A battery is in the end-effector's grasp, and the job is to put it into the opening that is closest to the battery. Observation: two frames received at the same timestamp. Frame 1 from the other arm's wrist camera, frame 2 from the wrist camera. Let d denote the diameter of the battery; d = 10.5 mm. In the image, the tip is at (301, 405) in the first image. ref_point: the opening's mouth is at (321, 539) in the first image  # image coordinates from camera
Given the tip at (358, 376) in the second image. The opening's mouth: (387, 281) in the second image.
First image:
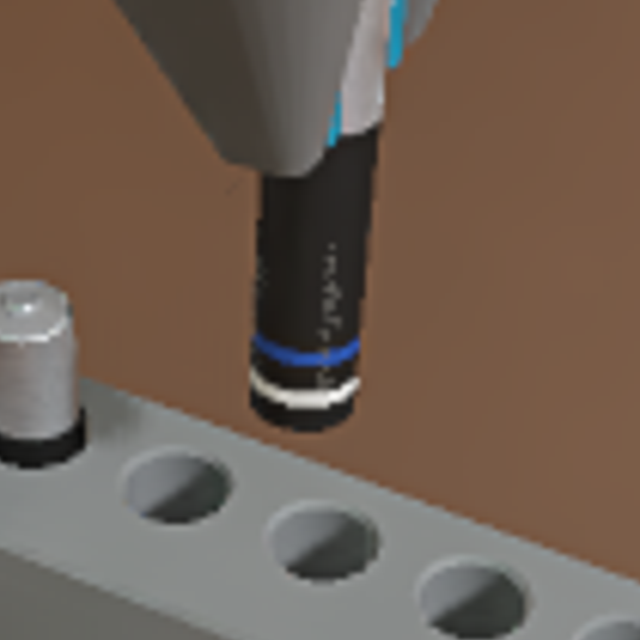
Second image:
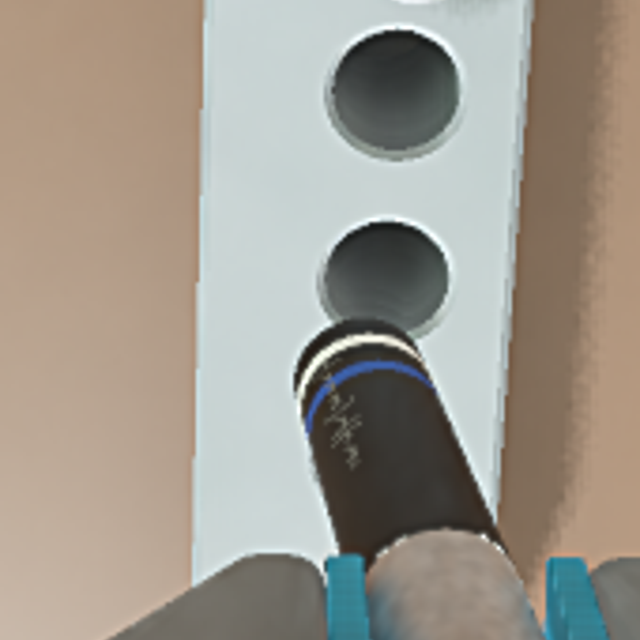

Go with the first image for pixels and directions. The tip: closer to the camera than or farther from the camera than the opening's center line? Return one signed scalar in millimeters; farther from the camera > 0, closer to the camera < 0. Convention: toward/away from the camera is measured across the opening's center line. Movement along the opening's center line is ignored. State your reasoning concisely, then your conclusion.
The first image: tip at (301, 405), opening at (321, 539)
The second image: tip at (358, 376), opening at (387, 281)
Let g be the gap along the axis, d the offset away from the first image's camera, and s the offset to the right in the first image
s ≈ -2.5 mm
In the first image it looks 13.0 mm out along the axis: 0.73 g + 0.68 d + 0.01 s = 13.0
In the second image it looks -3.2 mm across the axis (right is positive): 0.96 d + 0.28 s = -3.2
Solving: g = 20.3 mm, d = -2.6 mm
So: -2.6
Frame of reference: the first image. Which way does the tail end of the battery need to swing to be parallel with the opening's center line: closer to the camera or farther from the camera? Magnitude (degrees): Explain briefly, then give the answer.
If it were straight, the battery would be seen about 50° from end-on
It's seen about 57° from end-on
Its tail end leans 57 - 50 = 7° farther from the camera, so its tip points closer to the camera
So: Closer, 7°
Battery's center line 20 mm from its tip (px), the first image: (314, 218)
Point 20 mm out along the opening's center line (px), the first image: (326, 391)
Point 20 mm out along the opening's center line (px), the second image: (401, 388)
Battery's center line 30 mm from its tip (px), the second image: (437, 598)
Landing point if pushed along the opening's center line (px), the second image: (349, 269)
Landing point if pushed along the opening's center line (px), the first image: (297, 555)
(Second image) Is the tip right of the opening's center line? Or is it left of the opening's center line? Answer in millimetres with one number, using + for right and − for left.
-3.3
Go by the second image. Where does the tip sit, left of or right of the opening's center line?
Left
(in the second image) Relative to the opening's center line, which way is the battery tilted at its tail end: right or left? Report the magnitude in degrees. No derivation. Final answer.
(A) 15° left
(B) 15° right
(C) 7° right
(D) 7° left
C
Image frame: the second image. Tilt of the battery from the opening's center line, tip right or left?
Left
